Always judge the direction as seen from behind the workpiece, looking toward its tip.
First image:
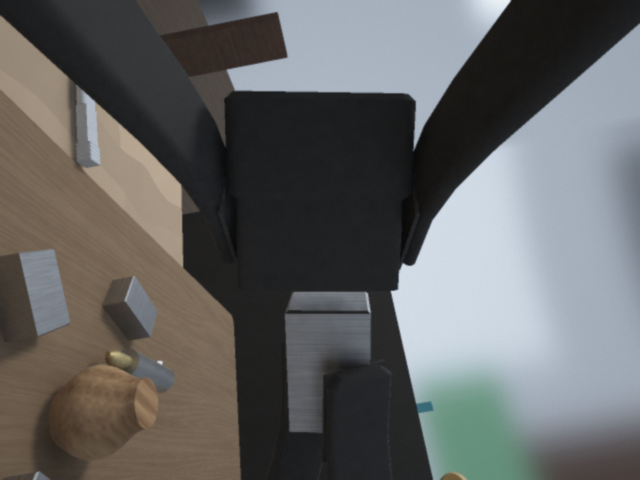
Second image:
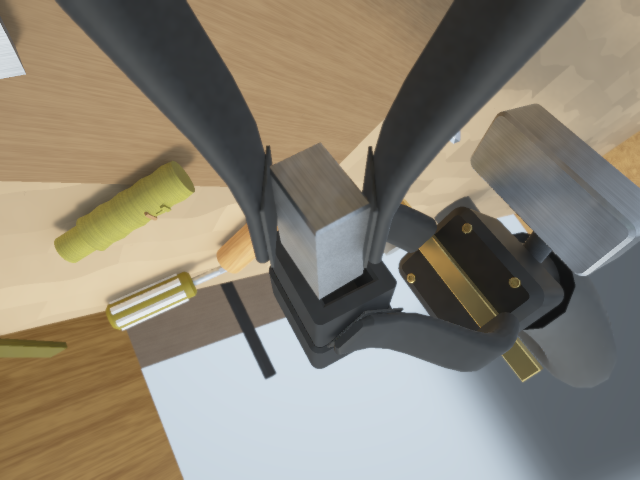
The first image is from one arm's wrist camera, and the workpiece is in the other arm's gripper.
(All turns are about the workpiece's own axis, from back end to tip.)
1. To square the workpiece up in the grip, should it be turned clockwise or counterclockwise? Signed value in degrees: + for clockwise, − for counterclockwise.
+32
